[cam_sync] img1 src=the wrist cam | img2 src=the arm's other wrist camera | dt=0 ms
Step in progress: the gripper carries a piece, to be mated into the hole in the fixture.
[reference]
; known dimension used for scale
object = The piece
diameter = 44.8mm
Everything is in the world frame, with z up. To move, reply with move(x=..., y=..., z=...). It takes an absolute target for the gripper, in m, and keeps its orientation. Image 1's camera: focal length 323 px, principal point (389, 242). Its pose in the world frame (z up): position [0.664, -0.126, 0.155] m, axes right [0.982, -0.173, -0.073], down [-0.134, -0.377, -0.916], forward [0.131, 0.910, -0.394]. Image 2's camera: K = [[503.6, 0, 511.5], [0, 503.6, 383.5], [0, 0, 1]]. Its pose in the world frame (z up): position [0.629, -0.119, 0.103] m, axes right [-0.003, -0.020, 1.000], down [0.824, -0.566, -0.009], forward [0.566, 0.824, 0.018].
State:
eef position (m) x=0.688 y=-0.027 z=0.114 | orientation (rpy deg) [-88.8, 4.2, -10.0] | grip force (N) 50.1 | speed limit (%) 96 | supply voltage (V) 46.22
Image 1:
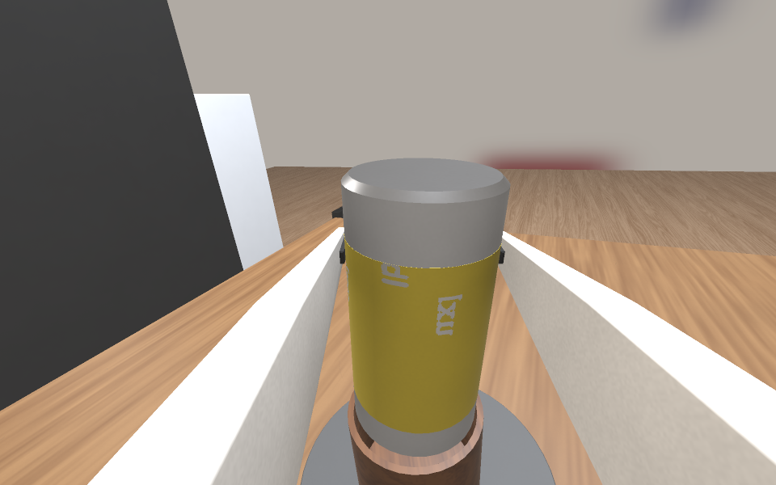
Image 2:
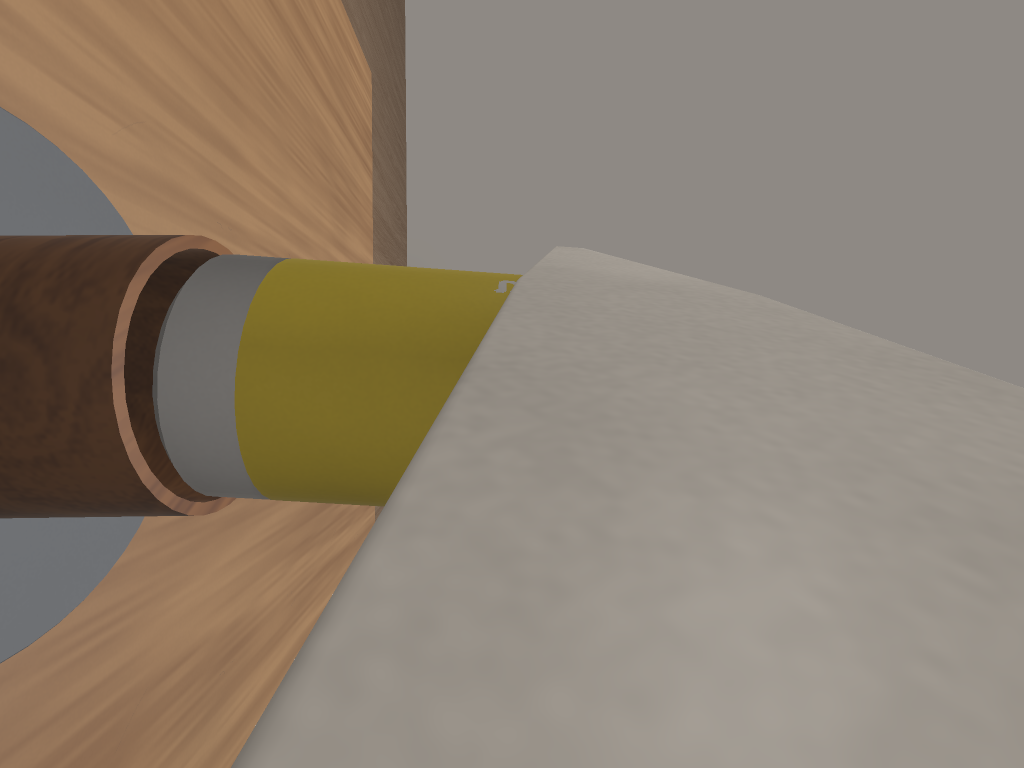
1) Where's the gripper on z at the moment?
0.114 m

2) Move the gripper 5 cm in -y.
move(x=0.688, y=-0.077, z=0.114)
